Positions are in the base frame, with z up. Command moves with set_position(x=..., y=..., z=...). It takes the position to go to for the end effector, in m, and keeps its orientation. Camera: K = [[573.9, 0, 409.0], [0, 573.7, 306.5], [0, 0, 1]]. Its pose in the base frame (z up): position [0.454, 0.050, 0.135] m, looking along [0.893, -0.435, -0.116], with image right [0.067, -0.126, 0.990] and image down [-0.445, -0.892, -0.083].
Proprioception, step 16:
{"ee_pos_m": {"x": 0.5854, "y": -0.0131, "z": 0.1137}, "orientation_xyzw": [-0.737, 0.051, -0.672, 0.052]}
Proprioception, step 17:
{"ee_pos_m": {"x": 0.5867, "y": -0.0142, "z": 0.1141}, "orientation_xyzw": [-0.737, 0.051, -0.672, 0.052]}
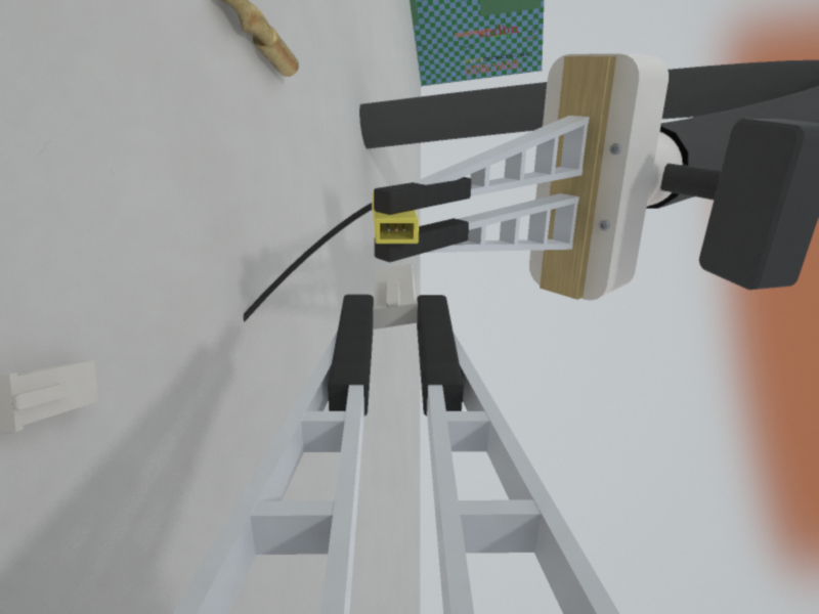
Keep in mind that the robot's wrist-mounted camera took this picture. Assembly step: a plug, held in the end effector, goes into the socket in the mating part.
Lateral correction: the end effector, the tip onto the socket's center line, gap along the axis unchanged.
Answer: set_position(x=0.5875, y=-0.0065, z=0.1168)
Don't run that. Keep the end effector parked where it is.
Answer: set_position(x=0.5867, y=-0.0142, z=0.1141)
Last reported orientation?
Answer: [-0.737, 0.051, -0.672, 0.052]
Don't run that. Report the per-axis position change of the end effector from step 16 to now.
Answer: {"x": 0.0013, "y": -0.0011, "z": 0.0004}
